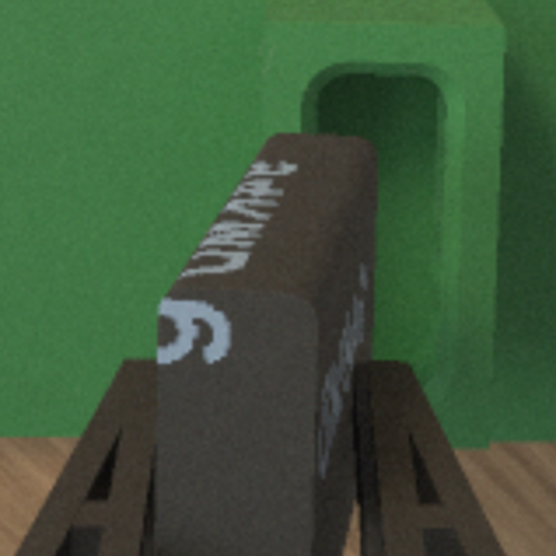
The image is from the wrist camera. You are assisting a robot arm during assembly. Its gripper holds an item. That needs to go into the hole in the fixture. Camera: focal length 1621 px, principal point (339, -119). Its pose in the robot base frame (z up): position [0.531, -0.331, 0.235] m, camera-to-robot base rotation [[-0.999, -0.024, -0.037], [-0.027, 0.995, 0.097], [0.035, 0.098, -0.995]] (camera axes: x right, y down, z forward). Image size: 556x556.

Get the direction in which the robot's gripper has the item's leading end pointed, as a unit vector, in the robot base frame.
[-0.15, 0.00, -0.99]

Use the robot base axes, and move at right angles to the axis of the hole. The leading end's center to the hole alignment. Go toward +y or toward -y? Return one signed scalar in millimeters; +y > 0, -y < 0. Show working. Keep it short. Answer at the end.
Move to the right ≈ 8.4 mm, along [-0.99, -0.14, 0.00]
Move away from the viewer ≈ -0.5 mm, along [-0.14, 0.99, 0.00]
y: 8.4 × -0.14 + -0.5 × 0.99 = -1.7 mm
=> -1.7

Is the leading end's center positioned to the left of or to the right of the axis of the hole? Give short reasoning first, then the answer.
Leading end at (316, 296), hole at (378, 239)
Gap along the axis ≈ 16.0 mm
Pushed straight in, it lands at (313, 251)
Its miss has a component of 66.3 px to the left
Scale that way ≈ 7.9 px/mm
Offset = 66.3 / 7.9 = 8.4 mm
=> Left

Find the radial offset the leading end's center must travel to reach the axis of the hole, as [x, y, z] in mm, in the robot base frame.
[-8.2, -1.7, 0.0]

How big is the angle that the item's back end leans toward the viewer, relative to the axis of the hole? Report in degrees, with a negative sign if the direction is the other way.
1

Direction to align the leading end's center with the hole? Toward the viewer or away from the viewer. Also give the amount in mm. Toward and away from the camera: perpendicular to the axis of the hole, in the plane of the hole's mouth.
0.5 mm toward

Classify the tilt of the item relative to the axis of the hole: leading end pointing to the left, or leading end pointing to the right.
Right

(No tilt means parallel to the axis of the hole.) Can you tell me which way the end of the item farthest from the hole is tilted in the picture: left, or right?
Left

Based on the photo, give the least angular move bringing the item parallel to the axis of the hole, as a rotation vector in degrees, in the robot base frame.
[0, -9, 0]
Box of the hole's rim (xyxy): [310, 77, 448, 397]
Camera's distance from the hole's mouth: 21.0 cm
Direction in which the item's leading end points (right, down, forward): [0.12, -0.09, 0.99]
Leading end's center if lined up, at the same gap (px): (386, 282)
